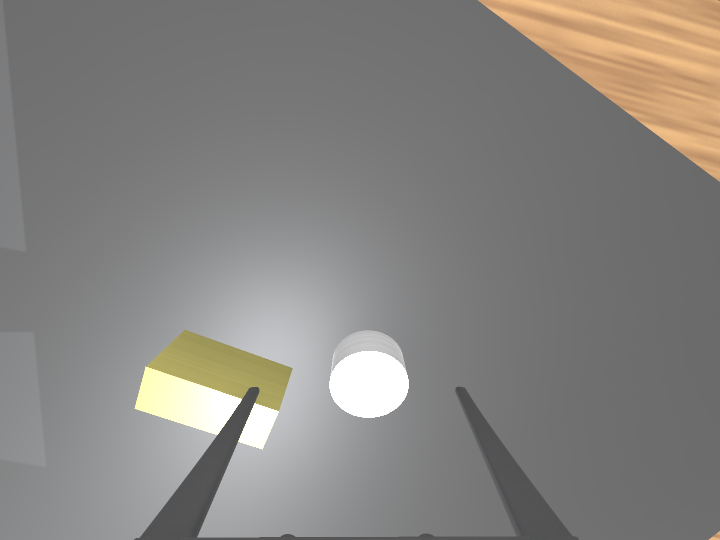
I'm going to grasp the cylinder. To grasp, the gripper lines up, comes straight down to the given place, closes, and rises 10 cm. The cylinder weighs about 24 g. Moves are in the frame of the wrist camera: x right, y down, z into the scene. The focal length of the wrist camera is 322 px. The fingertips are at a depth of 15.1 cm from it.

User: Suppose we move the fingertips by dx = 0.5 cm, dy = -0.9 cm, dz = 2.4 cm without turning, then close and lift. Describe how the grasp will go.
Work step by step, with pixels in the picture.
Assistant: Open fingertips: (282, 357) and (451, 357)
Their height above the table: 0.7 cm
Way in: clear.
The fingers overlap it by 1.3 cm from their tips.
Width at the pads: 3.7 cm
Once gripped, the pads press on it about 20° from head-on.
Weight: about 24 g
Center of mass: (368, 373), 0.8 cm horizontally from the middle of where it's gripped
The pads can hold that.
Answer: It's held firmly, and lifts cleanly.

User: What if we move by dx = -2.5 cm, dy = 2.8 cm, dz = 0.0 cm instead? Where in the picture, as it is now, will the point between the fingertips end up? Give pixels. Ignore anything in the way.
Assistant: (304, 448)

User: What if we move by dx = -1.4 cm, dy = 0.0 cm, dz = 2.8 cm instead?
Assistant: (331, 371)
